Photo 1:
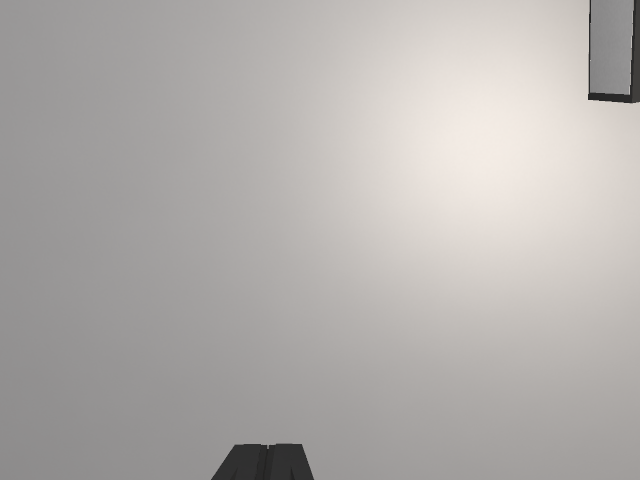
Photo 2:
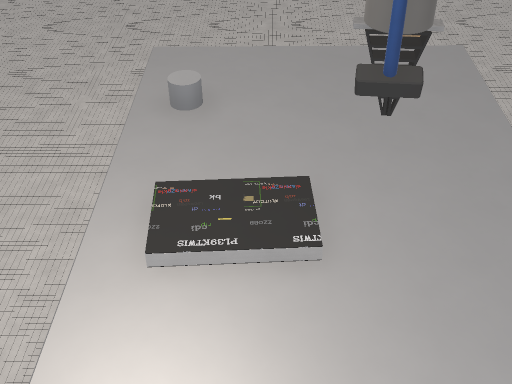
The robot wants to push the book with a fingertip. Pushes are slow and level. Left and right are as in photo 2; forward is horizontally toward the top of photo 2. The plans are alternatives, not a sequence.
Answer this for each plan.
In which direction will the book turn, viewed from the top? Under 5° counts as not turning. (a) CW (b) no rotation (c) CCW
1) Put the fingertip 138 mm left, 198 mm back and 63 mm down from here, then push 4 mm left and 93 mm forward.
c
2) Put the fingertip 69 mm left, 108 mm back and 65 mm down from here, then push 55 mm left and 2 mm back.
b
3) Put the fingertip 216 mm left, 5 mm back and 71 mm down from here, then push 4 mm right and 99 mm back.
c
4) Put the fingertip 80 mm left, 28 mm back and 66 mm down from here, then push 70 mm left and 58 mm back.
a
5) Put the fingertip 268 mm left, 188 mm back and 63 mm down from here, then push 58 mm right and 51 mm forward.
a
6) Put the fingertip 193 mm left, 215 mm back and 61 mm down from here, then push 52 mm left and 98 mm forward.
a
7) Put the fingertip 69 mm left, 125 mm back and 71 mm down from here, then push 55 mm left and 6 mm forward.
b
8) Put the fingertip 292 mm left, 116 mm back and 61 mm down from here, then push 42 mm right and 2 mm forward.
b
